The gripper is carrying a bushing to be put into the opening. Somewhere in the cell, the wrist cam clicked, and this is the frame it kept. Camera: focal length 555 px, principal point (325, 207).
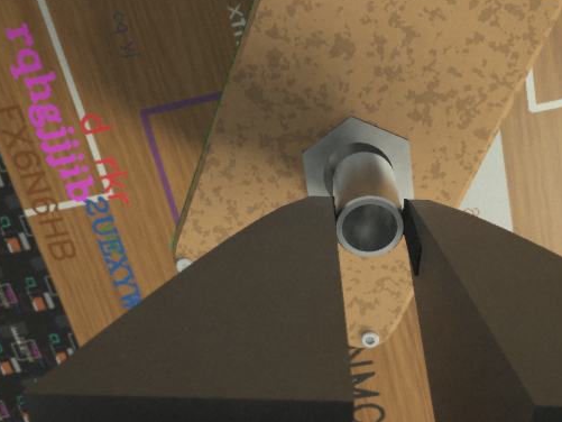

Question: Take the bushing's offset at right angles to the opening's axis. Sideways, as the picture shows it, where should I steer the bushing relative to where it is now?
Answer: Further left
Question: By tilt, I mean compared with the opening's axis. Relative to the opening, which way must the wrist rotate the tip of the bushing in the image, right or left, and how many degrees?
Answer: Right, 4 degrees
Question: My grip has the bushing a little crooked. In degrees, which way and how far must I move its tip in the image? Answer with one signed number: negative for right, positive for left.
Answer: -4°
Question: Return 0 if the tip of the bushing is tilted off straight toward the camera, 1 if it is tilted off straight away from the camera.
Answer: 0
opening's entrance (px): (358, 177)
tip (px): (363, 180)
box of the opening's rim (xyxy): [323, 142, 393, 210]
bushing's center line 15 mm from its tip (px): (367, 211)
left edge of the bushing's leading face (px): (333, 180)
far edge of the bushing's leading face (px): (362, 207)
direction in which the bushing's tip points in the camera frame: [0.01, -0.48, 0.88]
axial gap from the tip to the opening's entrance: 2.7 mm
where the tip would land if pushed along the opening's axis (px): (363, 177)
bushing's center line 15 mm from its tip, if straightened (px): (363, 200)
